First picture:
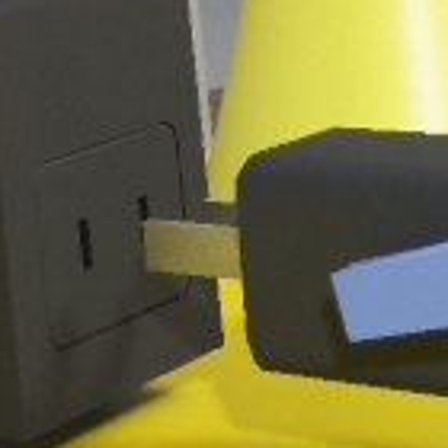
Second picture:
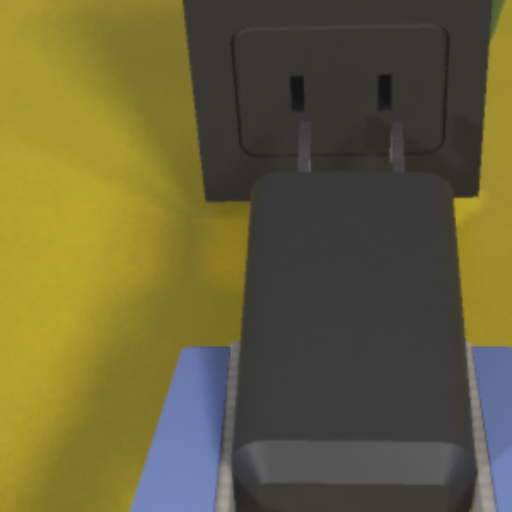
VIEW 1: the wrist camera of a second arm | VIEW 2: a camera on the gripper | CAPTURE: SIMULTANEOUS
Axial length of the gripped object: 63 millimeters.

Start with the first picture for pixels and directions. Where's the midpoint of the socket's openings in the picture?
(115, 232)
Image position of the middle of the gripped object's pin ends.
(176, 233)
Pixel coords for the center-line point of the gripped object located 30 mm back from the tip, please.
(360, 251)
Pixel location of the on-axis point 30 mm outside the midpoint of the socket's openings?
(294, 245)
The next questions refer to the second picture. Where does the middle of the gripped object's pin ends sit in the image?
(350, 136)
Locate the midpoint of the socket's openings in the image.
(341, 93)
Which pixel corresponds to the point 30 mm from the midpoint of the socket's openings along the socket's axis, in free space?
(343, 243)
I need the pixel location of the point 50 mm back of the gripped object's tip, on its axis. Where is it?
(351, 438)
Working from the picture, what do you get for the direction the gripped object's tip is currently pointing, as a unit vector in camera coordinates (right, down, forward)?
[0.01, -0.66, 0.75]
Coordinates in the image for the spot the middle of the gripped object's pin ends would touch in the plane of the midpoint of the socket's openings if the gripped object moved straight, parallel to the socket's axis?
(349, 92)
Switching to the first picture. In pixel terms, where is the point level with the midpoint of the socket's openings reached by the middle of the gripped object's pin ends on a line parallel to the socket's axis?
(121, 229)
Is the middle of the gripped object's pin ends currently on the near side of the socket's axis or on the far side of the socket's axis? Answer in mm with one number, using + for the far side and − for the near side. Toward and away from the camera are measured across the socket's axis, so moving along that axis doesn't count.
1.2
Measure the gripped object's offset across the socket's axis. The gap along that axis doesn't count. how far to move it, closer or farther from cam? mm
closer, 1.2 mm
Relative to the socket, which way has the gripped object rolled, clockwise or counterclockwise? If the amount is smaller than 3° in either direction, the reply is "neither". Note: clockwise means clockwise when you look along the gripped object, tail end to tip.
neither
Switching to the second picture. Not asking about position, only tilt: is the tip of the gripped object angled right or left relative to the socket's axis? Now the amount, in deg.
right, 1°
